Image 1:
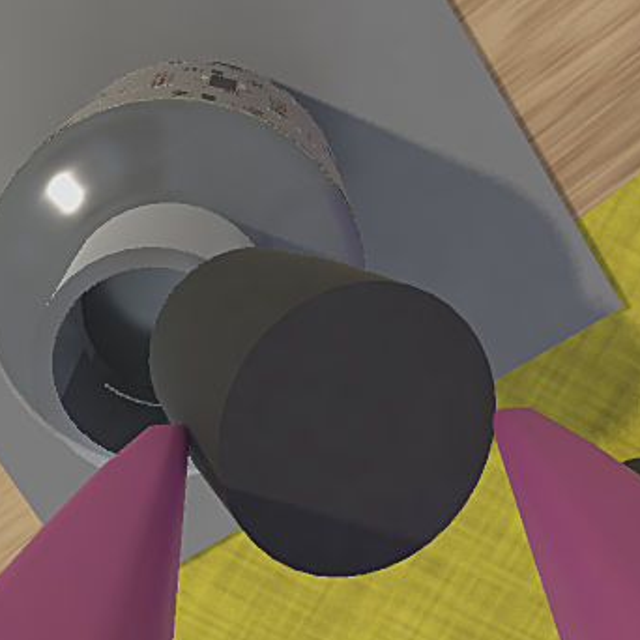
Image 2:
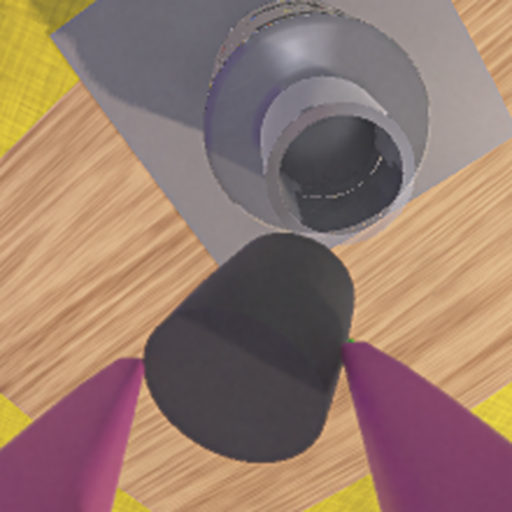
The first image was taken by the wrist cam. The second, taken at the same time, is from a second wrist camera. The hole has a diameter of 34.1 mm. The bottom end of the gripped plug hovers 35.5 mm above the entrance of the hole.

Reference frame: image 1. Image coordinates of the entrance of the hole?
(154, 365)

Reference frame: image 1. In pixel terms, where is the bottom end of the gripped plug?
(249, 349)

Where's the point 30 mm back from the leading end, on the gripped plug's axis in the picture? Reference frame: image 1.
(339, 413)

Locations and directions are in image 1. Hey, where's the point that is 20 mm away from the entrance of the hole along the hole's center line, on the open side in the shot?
(143, 406)

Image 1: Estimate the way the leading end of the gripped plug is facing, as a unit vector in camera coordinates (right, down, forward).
[-0.38, -0.16, 0.91]

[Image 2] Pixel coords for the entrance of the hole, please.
(341, 176)

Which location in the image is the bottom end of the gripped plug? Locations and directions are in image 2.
(291, 291)

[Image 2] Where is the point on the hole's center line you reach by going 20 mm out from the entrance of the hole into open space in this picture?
(354, 204)

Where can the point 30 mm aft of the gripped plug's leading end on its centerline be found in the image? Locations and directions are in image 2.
(243, 370)

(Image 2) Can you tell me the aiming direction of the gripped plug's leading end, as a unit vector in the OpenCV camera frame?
[0.36, -0.35, 0.86]

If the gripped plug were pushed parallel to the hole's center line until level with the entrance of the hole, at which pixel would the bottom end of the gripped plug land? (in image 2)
(281, 227)

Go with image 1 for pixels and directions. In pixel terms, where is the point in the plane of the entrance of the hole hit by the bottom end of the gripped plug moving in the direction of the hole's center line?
(252, 284)

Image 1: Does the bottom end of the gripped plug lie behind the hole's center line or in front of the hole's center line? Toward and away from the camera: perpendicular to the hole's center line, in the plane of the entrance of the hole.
in front

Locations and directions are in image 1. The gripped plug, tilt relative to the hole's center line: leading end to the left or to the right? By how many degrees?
left, 21 degrees

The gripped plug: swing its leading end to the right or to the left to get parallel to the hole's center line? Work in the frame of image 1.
right

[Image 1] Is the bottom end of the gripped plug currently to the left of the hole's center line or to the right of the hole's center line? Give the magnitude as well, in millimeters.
right, 14.0 mm

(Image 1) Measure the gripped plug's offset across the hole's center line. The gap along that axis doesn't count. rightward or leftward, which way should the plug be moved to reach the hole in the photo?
leftward

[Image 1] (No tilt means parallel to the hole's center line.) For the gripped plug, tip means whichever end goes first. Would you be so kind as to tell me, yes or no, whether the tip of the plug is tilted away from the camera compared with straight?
Yes

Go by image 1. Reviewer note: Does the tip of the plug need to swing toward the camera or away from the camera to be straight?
The tip needs to swing 5° toward the camera.

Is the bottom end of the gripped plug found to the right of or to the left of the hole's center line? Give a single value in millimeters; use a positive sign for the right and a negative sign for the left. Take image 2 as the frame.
-19.6

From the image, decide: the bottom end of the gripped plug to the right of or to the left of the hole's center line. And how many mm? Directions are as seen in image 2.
left, 19.6 mm
